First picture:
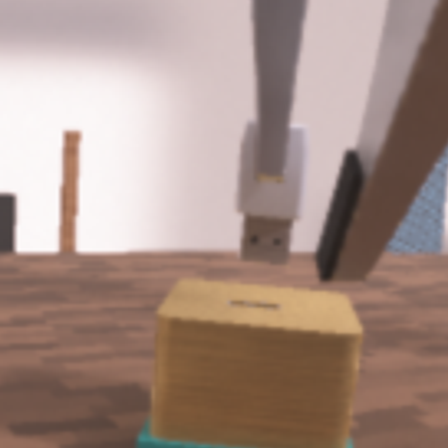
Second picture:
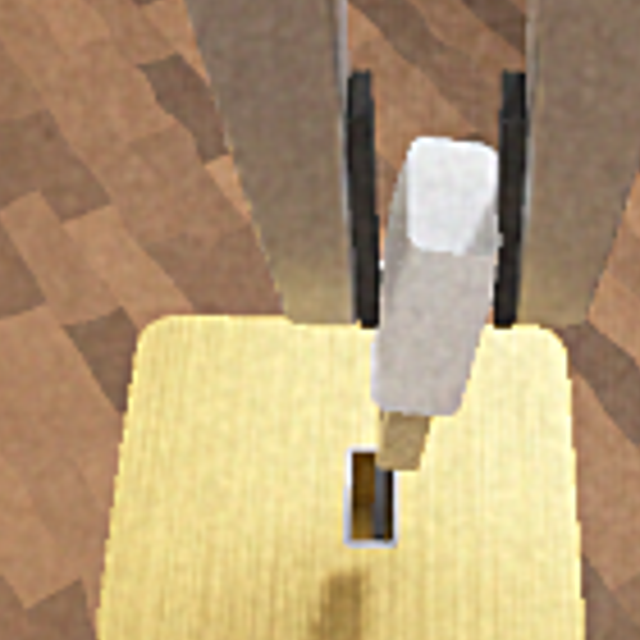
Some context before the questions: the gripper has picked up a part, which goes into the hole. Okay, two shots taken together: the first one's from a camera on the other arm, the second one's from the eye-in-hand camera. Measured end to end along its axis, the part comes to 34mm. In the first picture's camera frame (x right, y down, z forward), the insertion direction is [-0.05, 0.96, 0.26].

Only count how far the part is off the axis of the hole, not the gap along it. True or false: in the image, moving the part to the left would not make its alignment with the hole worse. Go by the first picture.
True

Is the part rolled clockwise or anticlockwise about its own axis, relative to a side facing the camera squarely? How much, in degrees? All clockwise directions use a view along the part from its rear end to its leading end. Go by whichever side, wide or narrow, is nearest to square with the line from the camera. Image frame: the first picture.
Hard to tell from this view: probably between 16 degrees clockwise and 16 degrees anticlockwise. I'd look again from closer, or from another side.

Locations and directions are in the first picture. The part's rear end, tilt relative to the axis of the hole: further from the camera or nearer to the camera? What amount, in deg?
Nearer, 7 degrees

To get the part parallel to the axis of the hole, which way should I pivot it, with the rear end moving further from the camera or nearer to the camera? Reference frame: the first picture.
Further

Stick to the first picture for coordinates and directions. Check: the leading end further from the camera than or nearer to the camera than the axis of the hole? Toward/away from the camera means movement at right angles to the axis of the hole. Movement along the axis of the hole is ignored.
Nearer
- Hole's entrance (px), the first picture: (254, 304)
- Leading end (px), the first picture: (263, 261)
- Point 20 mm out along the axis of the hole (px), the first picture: (261, 225)
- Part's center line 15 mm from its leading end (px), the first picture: (270, 201)
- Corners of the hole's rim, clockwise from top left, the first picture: (230, 300), (278, 305), (278, 308), (229, 304)
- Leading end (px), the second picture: (398, 425)
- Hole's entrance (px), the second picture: (371, 495)
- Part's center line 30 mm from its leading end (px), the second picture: (446, 225)
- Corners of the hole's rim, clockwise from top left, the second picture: (352, 450), (394, 451), (392, 543), (348, 542)
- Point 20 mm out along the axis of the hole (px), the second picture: (374, 386)
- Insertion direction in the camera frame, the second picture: [-0.06, 0.57, 0.82]
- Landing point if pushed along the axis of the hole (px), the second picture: (395, 486)
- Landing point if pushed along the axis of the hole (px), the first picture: (259, 307)
